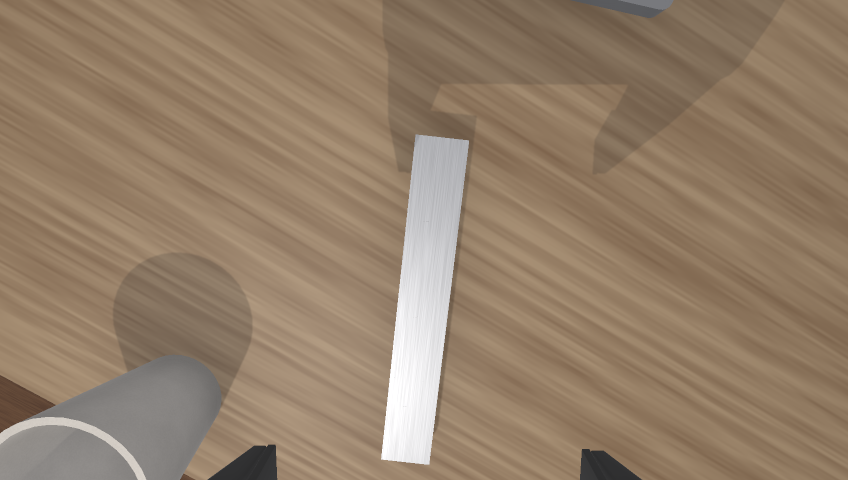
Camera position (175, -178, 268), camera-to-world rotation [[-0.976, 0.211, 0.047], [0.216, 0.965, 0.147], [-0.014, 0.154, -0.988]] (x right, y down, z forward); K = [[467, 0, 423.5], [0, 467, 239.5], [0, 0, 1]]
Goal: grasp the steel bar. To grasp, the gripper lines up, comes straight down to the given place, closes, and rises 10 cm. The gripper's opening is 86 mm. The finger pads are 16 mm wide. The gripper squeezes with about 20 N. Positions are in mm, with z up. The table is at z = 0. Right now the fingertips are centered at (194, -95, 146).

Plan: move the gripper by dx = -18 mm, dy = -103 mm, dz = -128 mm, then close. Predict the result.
It swings in the fingers, since they grip too far from its center of mass.

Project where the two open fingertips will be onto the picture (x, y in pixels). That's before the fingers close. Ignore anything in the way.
(338, 130) and (503, 131)

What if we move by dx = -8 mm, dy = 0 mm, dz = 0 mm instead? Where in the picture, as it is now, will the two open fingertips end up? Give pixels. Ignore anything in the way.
(304, 463) and (606, 467)
